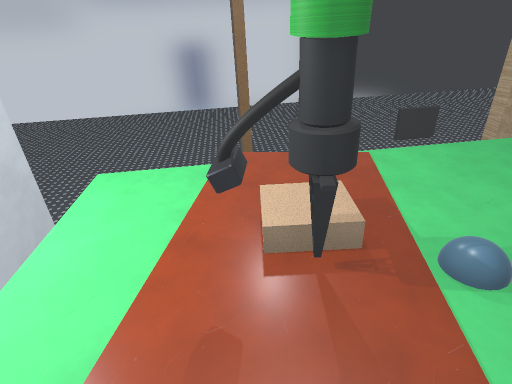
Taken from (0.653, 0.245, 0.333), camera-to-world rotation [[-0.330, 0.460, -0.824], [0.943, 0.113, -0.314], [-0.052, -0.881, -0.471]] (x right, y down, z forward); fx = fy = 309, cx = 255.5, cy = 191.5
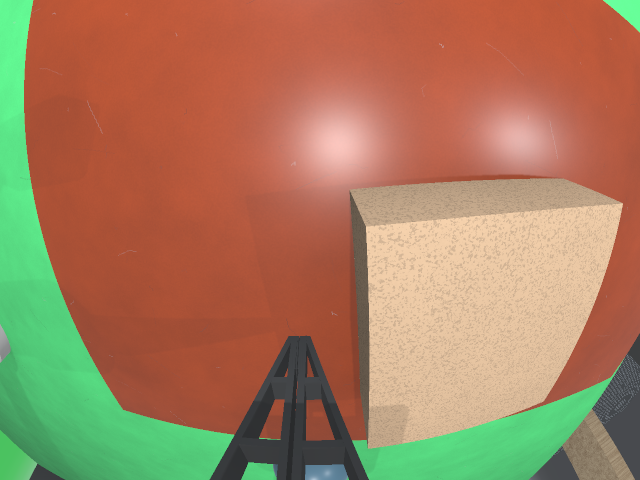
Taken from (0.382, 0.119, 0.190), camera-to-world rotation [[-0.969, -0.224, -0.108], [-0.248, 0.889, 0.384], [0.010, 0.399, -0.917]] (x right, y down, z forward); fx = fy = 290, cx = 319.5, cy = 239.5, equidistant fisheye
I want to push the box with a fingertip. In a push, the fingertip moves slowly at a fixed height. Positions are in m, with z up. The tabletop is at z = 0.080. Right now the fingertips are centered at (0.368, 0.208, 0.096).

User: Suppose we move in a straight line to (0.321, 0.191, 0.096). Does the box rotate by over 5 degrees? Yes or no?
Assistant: No
